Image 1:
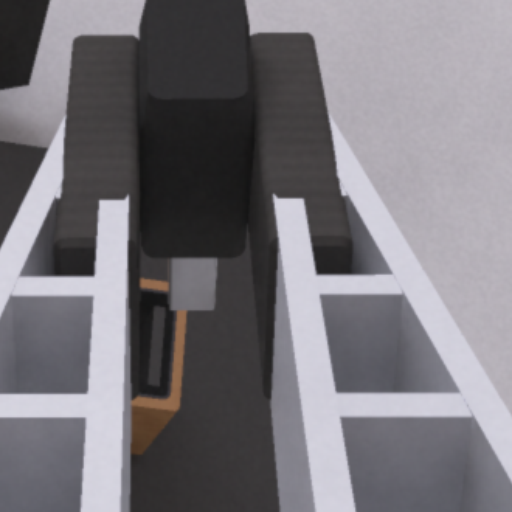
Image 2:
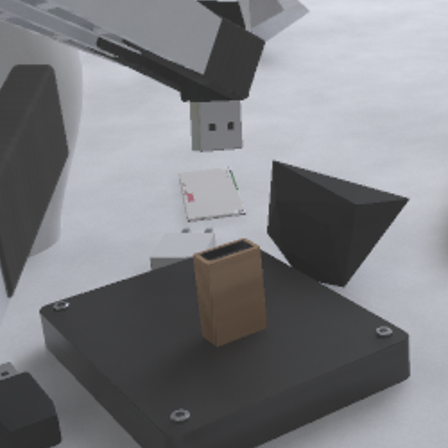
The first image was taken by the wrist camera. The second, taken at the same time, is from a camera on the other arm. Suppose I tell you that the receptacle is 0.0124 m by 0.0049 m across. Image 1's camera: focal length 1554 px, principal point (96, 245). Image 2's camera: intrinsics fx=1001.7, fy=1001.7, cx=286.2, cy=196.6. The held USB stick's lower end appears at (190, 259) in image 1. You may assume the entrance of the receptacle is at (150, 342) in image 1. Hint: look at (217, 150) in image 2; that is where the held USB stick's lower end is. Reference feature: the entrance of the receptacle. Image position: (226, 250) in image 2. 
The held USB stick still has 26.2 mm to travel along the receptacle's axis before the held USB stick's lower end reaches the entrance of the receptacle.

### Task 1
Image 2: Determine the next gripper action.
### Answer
Tilt the held USB stick's top 3° left and 15° closer to the camera, pivoting on its bottom. Roll it 4° clockwise, as seen from its top. Move the held USB stick 1 mm closer to the camera. Then slide it straight in.

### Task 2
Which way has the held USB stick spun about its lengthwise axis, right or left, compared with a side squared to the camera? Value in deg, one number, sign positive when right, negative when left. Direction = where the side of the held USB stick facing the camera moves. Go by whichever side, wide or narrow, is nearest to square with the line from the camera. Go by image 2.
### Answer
32
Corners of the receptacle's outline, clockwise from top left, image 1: (134, 289), (175, 295), (167, 397), (125, 391)
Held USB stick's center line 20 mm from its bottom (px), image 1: (193, 145)
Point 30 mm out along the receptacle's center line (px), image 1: (206, 255)
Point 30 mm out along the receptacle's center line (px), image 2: (214, 136)
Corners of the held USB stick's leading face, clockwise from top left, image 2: (191, 151), (233, 148), (243, 148), (201, 152)
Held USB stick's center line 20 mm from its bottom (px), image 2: (213, 66)
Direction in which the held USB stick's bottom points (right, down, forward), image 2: [0.04, 0.99, 0.10]
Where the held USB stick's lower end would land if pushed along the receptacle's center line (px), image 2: (227, 248)
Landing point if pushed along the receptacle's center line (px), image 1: (144, 334)
